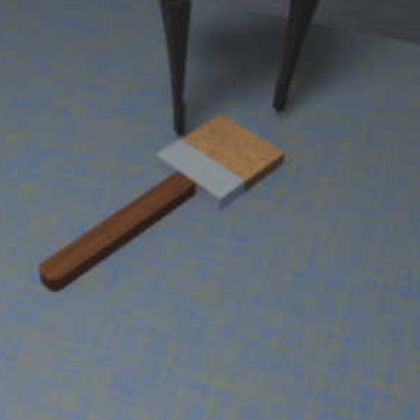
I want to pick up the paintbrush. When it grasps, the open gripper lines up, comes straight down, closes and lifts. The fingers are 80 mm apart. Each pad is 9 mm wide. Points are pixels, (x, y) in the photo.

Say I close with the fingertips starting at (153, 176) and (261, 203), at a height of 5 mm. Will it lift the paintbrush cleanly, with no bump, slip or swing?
Yes.
